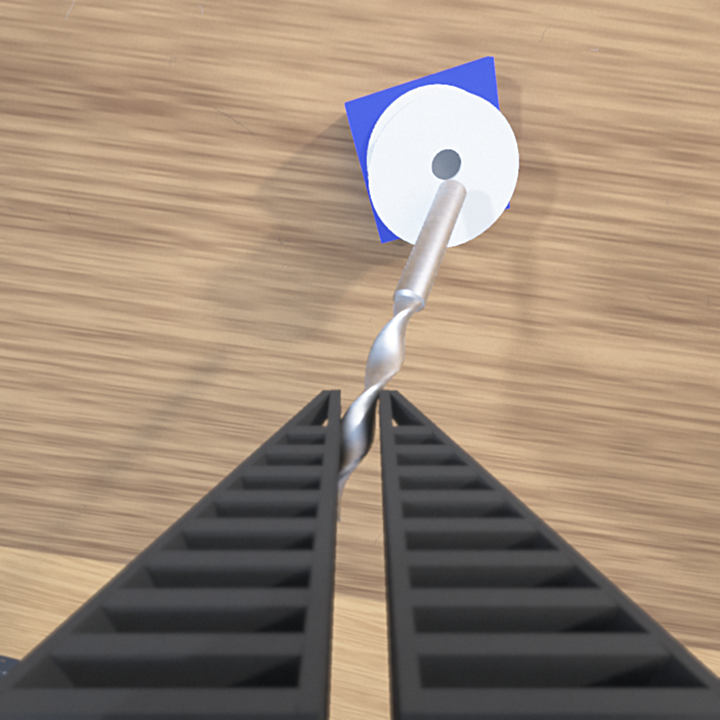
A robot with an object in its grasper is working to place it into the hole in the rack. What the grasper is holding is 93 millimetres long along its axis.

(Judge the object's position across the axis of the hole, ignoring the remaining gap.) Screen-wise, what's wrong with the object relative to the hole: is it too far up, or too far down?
It's too far down on the screen.
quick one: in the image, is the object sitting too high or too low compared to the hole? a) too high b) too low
b
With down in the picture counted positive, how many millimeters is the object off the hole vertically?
4 mm
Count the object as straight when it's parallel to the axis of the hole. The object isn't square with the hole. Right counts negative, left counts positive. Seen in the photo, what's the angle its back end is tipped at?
21°
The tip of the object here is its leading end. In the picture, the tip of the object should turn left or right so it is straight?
left
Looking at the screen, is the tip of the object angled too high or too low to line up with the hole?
Too high
